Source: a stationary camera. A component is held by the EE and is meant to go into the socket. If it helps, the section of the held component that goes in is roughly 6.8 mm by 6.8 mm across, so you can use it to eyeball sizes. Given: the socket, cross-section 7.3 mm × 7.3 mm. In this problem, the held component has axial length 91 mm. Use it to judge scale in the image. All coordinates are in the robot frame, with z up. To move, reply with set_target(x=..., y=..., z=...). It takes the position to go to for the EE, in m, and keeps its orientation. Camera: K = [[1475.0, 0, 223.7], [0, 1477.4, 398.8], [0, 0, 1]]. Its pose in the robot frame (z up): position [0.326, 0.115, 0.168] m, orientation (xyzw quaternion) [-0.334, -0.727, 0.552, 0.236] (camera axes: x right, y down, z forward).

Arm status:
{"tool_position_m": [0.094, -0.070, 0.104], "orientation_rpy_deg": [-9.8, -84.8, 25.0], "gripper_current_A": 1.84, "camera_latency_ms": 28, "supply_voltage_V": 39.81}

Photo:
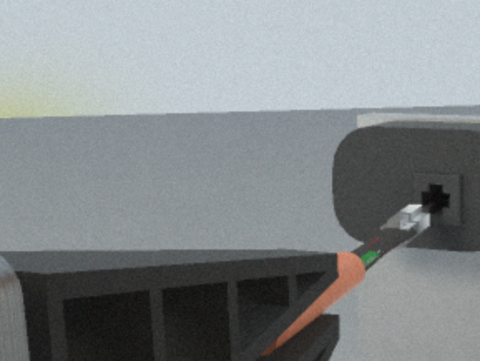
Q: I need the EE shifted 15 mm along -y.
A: set_target(x=0.094, y=-0.085, z=0.104)

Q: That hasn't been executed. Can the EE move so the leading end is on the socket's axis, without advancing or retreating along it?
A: set_target(x=0.094, y=-0.068, z=0.108)

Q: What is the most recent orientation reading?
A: [-9.8, -84.8, 25.0]
